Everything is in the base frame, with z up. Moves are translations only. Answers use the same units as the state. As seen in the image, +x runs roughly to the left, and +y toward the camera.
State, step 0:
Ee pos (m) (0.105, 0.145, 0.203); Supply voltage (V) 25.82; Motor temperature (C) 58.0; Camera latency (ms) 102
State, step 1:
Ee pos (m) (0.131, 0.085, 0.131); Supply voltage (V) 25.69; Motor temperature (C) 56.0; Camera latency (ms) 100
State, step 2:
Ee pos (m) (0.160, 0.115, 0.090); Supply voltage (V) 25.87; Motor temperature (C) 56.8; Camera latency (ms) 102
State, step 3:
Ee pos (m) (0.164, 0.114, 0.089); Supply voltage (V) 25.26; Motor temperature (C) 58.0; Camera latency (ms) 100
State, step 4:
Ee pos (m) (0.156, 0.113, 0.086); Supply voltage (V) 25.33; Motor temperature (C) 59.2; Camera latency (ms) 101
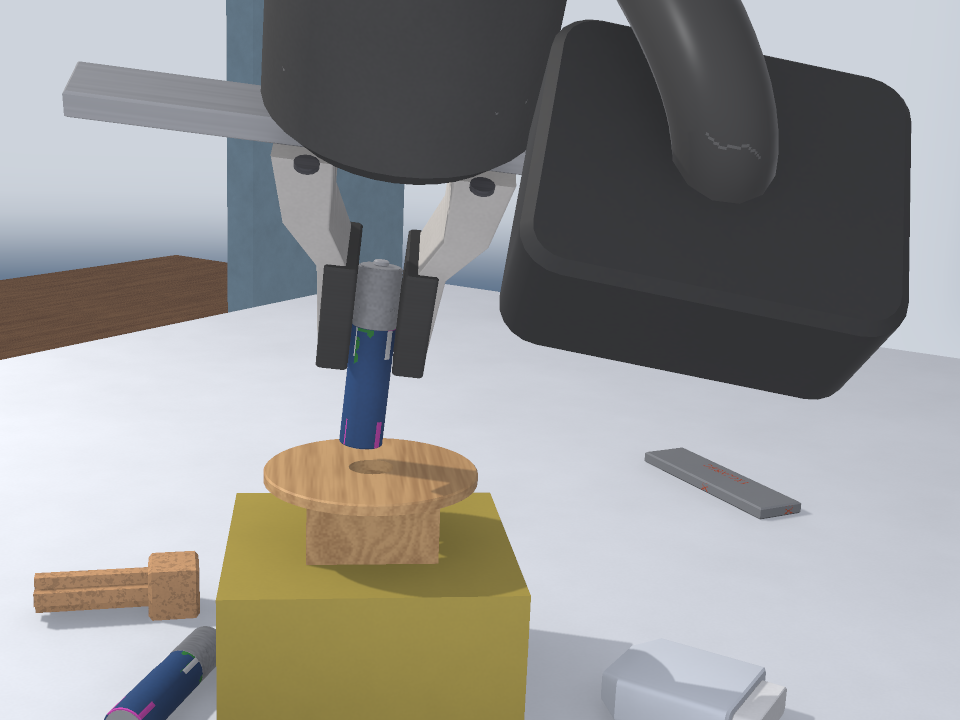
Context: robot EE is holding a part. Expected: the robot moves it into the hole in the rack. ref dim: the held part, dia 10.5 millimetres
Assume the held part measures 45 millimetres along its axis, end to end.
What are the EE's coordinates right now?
(0.156, 0.113, 0.086)
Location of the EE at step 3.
(0.164, 0.114, 0.089)
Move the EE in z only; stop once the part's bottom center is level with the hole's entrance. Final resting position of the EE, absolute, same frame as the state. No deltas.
(0.156, 0.113, 0.081)
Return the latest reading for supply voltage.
25.33 V
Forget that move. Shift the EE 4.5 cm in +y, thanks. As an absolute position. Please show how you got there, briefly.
Now at (0.156, 0.113, 0.086)
Move by (0.000, 0.045, 0.000)
x: 0.156 + 0.000 = 0.156
y: 0.113 + 0.045 = 0.158
z: 0.086 + 0.000 = 0.086
=> (0.156, 0.158, 0.086)
